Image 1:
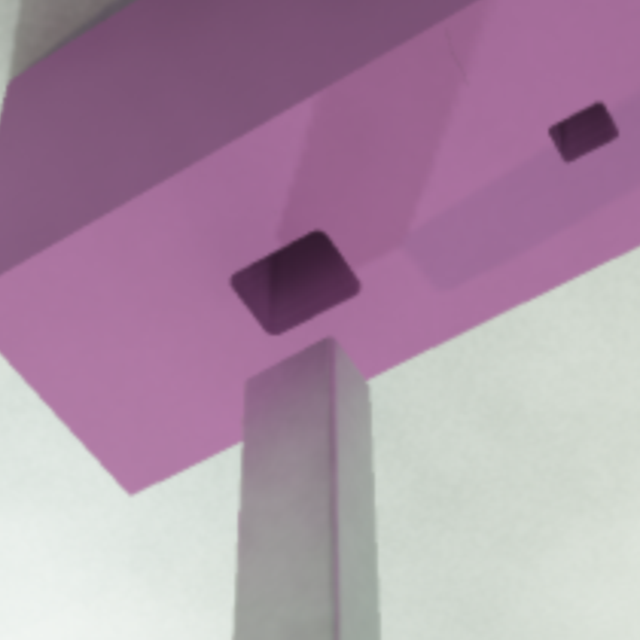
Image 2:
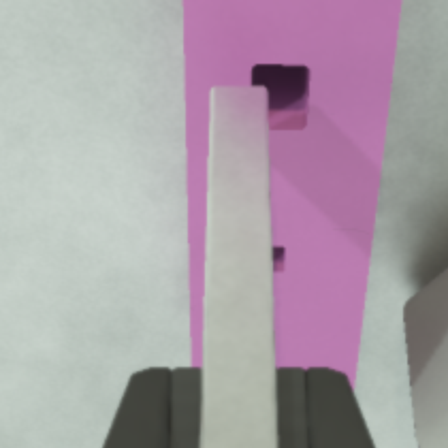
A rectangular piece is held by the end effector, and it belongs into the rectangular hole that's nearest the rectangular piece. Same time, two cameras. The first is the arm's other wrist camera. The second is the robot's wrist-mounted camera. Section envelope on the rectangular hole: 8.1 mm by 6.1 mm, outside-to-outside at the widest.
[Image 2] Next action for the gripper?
Shift the rectangular piece 4 mm to the right and 2 mm further from the camera. Then slide it straight in.
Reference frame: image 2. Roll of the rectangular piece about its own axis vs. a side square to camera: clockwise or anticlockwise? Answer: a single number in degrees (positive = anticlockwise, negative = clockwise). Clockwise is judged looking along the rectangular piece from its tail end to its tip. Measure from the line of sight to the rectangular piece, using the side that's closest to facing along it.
0
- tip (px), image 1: (307, 383)
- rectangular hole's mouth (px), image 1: (295, 284)
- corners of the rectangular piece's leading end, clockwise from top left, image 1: (241, 379), (332, 330), (373, 388), (284, 434)
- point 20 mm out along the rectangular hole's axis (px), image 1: (294, 464)
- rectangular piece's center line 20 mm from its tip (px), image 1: (307, 570)
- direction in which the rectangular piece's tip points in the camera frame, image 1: [0.00, -0.71, 0.71]
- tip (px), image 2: (238, 115)
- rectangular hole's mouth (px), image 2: (279, 97)
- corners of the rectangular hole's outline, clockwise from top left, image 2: (251, 63), (310, 65), (306, 130), (249, 128)
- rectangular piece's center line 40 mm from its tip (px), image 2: (238, 418)
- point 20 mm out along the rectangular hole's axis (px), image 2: (278, 216)
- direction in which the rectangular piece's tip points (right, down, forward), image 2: [0.00, -0.71, 0.71]
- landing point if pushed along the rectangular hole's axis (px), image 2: (240, 84)
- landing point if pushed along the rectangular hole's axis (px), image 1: (307, 334)
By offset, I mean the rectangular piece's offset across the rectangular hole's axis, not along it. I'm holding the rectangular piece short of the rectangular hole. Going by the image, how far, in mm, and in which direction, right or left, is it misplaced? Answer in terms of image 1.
1 mm, right
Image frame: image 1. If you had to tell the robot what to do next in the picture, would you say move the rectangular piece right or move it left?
I'd say move it left.
